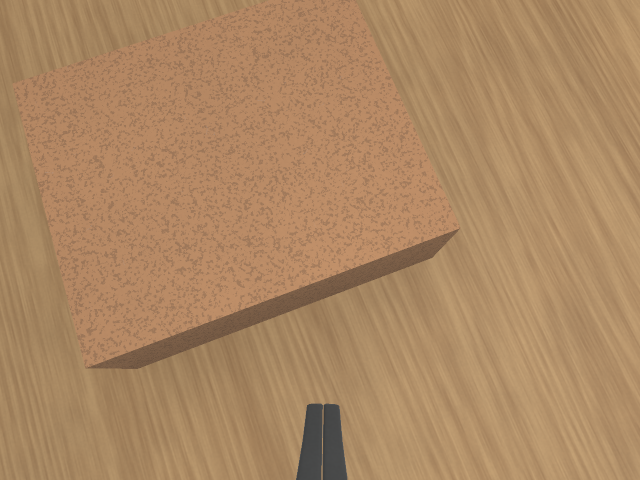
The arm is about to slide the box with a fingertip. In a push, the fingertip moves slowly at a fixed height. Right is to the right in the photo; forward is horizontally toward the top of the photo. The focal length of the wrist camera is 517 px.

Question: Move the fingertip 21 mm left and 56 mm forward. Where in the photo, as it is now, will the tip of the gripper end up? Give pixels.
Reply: [249, 209]

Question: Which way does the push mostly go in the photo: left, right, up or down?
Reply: up

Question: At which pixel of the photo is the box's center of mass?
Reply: [238, 177]

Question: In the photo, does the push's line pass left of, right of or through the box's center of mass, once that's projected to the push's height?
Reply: Through it

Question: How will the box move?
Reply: It slides along with almost no turn.

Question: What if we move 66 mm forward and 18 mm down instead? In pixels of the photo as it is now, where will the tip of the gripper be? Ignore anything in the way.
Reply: [322, 195]
